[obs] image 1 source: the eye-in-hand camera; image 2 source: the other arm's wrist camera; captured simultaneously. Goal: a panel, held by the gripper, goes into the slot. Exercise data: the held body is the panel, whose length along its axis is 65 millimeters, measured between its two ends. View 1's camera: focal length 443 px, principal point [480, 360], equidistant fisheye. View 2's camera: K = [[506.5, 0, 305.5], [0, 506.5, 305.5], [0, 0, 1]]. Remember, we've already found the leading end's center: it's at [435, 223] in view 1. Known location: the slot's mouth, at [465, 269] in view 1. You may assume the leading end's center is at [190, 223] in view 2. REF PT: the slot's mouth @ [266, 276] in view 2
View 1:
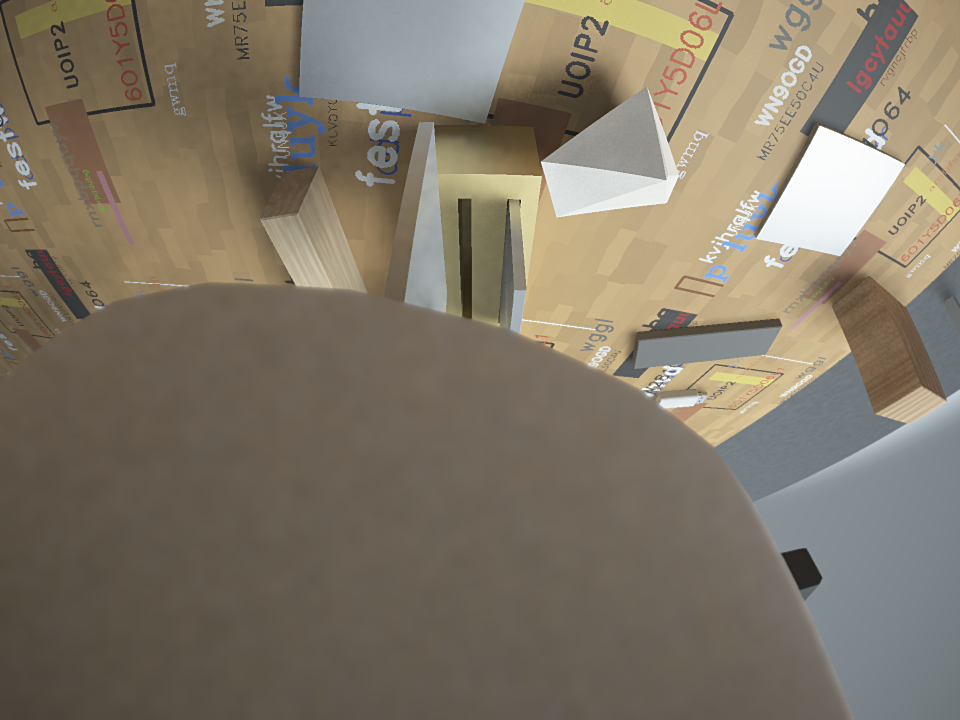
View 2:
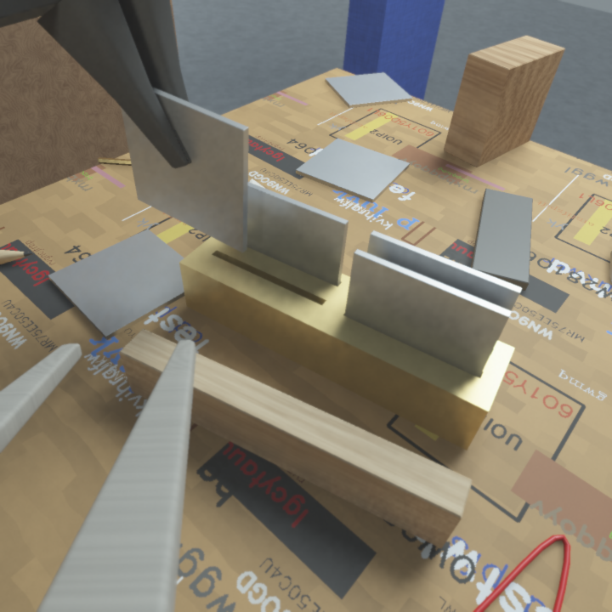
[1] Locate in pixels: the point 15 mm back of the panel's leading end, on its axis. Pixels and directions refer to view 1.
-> [430, 262]
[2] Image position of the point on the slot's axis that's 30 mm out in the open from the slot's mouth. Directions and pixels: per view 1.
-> [463, 333]
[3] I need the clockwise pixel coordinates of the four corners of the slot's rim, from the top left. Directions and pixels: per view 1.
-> [457, 198], [471, 198], [472, 322], [461, 322]
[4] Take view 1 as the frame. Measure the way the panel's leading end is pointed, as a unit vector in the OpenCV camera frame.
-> [0.02, -0.88, 0.47]
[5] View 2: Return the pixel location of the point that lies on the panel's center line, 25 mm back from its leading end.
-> [186, 182]
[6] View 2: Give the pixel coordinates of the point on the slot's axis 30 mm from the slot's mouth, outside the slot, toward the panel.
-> [266, 230]
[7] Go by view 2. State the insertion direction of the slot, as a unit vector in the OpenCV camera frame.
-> [-0.05, 0.70, 0.71]
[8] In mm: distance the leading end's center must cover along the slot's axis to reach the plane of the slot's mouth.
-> 20.6 mm
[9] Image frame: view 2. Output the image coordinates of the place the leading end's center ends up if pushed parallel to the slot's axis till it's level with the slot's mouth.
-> [194, 255]
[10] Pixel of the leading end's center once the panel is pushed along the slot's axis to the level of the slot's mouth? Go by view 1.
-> [440, 181]
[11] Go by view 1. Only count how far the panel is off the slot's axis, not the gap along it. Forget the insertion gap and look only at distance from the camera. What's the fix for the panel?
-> Move it away from the camera.
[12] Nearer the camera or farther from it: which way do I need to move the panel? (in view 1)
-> Farther from it.
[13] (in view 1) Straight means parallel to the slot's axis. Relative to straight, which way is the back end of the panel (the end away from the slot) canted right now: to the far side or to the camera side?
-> Far side
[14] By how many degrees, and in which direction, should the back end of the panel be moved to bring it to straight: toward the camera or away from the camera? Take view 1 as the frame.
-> 4°, toward the camera
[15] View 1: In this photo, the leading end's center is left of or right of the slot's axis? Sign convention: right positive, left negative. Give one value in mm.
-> -11.0
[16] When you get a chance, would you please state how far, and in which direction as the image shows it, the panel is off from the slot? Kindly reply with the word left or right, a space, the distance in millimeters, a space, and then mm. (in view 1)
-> left 11.0 mm
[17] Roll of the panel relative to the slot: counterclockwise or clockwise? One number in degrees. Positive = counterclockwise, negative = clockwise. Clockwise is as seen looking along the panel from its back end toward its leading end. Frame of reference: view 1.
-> 0
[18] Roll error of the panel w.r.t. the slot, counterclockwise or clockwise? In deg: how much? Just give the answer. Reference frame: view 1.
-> 0°
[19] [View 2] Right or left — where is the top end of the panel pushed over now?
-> It is pushed over to the right.
